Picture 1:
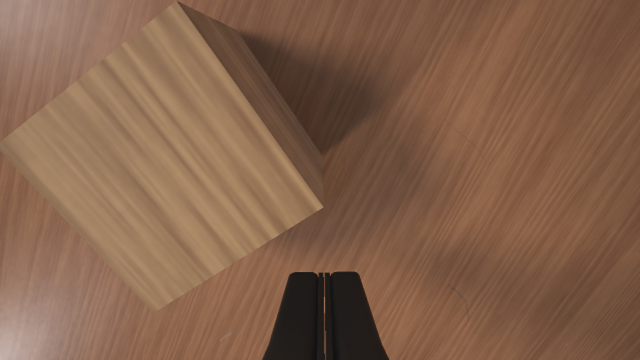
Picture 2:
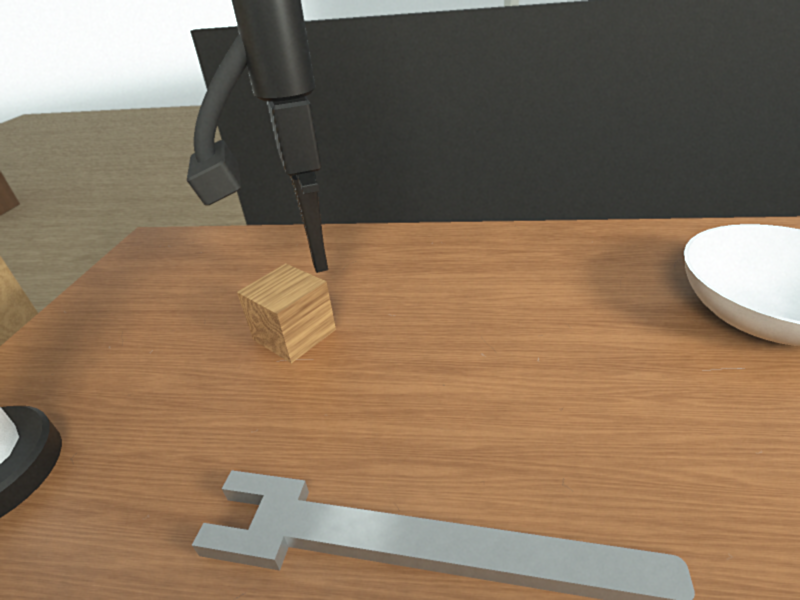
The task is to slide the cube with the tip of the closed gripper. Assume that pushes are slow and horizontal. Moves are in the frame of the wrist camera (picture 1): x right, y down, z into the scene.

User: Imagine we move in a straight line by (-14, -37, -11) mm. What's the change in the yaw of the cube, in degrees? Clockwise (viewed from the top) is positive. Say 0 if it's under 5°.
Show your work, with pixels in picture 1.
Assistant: The push goes from (324, 290) to (268, 154).
In picture 1, it goes mostly up.
The center of mass is at (200, 152). Projected to the push's height, it's at (181, 165).
The push's line passes right of the center of mass.
Pushing up, right of the center of mass, turns it counterclockwise.
Answer: -28

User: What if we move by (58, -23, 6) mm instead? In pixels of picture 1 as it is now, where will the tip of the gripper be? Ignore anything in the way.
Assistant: (521, 206)

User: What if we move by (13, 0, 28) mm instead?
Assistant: (359, 265)

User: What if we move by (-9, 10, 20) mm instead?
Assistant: (296, 301)

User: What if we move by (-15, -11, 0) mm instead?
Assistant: (268, 249)

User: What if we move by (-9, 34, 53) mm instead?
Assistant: (301, 331)

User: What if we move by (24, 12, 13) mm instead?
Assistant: (401, 314)
